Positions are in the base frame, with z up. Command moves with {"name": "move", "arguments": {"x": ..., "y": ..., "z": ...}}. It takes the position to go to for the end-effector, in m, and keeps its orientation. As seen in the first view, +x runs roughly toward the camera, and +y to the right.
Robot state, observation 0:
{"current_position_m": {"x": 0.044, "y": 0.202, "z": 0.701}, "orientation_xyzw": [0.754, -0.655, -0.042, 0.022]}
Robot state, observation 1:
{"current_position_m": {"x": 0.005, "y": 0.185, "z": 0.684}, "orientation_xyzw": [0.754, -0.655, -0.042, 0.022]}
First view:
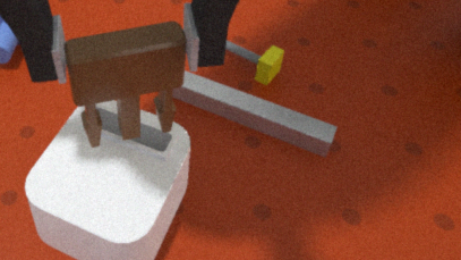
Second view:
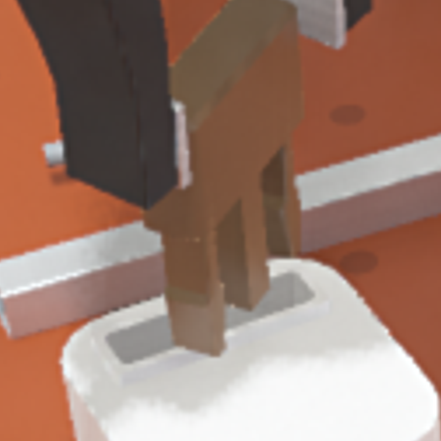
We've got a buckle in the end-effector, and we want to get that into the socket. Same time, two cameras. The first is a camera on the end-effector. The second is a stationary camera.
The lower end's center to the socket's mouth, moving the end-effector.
{"name": "move", "arguments": {"x": -0.001, "y": 0.184, "z": 0.678}}

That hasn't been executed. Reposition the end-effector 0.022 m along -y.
{"name": "move", "arguments": {"x": 0.005, "y": 0.163, "z": 0.684}}

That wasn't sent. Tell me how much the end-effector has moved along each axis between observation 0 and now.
{"x": -0.039, "y": -0.017, "z": -0.017}
